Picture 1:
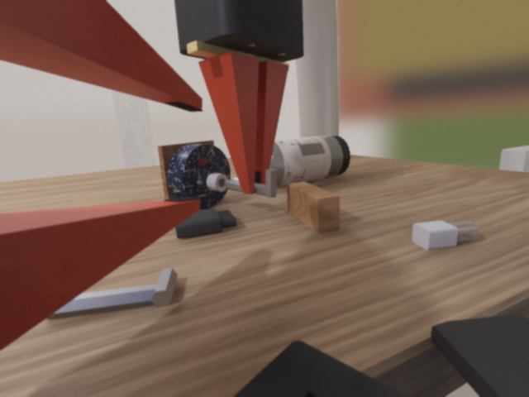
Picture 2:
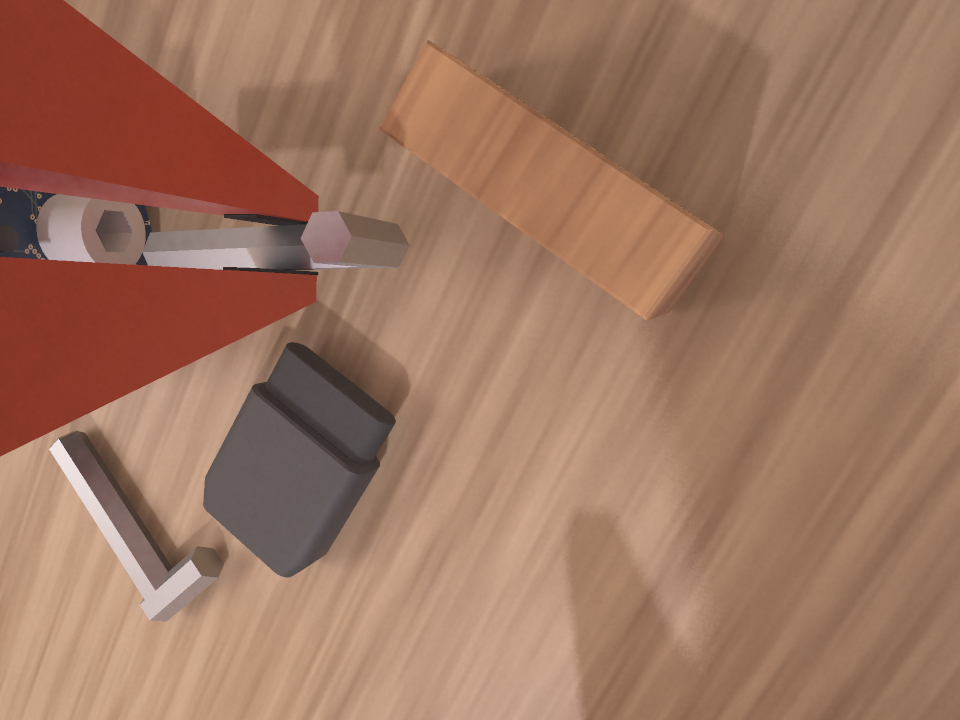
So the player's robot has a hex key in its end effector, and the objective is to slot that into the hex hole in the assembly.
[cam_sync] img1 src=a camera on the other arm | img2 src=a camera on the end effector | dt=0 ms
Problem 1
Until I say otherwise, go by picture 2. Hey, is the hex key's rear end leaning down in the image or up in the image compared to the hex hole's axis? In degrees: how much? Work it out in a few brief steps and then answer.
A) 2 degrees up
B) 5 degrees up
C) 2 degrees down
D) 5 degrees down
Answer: Tip at [157, 253]
50 mm back along its center line: [390, 244]
If it were straight, that would be at [385, 253]
The difference has a component of 9.3 px up in the image
At about 5.91 px/mm, that's 9.3 / 5.91 = 1.6 mm
Its rear end leans asin(1.6 / 50) = 2° that way, so its tip points down in the image
=> A

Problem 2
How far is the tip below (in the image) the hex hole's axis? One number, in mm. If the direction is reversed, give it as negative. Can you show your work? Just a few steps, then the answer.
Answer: Tip at [157, 253], hex hole at [114, 231]
Gap along the axis ≈ 10.8 mm
Pushed straight in, it lands at [115, 253]
Its miss has a component of 22.2 px down in the image
Scale that way ≈ 5.11 px/mm
Offset = 22.2 / 5.11 = 4.3 mm
=> 4.3

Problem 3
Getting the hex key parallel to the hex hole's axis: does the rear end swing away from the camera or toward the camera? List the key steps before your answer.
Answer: If it were straight, the hex key would be seen about 46° from end-on
It's seen about 48° from end-on
Its rear end leans 48 - 46 = 2° away from the camera, so its tip points toward the camera
=> toward
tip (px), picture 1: [226, 184]
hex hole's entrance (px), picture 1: [221, 182]
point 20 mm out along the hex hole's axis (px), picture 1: [238, 184]
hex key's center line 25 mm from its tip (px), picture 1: [249, 187]
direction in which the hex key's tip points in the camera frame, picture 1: [-0.80, -0.14, 0.58]
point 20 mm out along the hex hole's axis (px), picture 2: [194, 230]
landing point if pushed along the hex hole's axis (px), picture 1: [218, 183]
